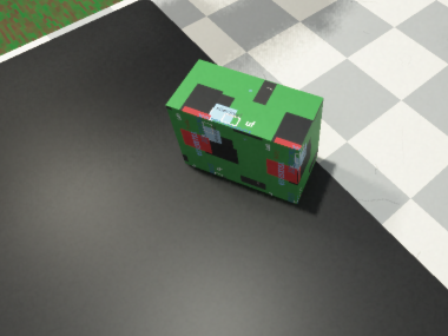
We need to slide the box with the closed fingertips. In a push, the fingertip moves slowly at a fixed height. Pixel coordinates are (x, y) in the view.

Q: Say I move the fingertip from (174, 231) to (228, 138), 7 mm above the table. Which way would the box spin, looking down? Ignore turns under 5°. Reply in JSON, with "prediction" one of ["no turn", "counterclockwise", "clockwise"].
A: {"prediction": "clockwise"}
